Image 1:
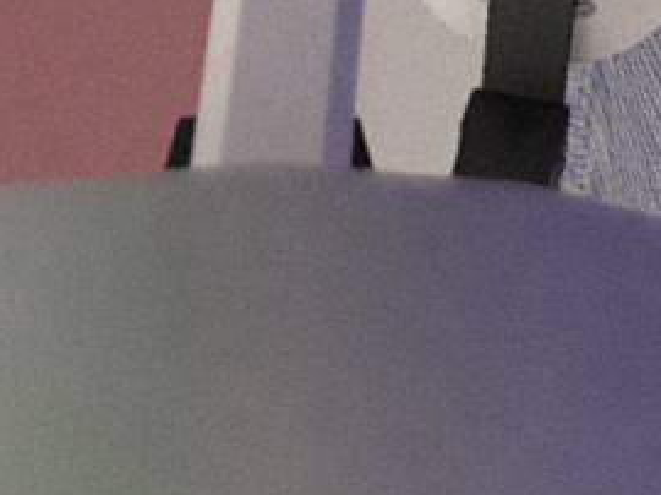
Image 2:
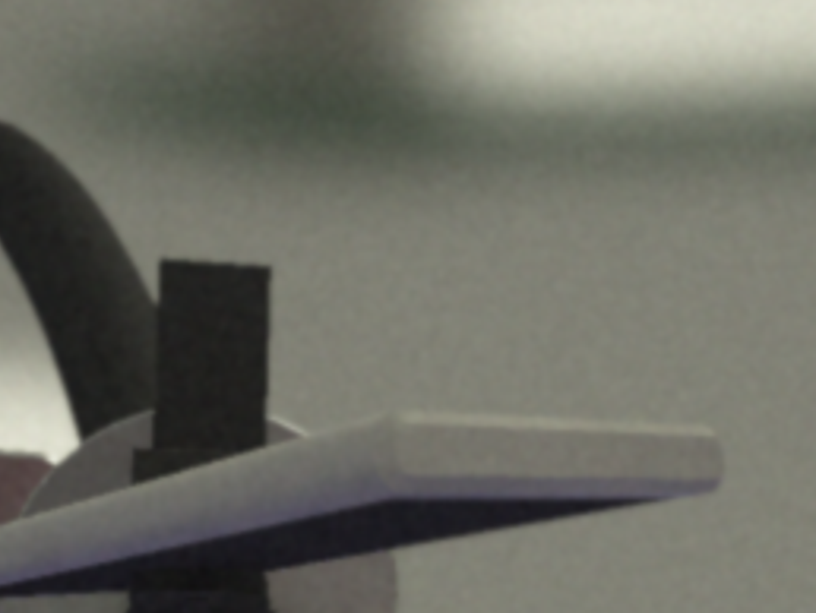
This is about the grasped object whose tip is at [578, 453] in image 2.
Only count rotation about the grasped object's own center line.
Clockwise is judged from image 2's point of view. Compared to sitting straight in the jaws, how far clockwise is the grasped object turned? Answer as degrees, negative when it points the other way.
-7
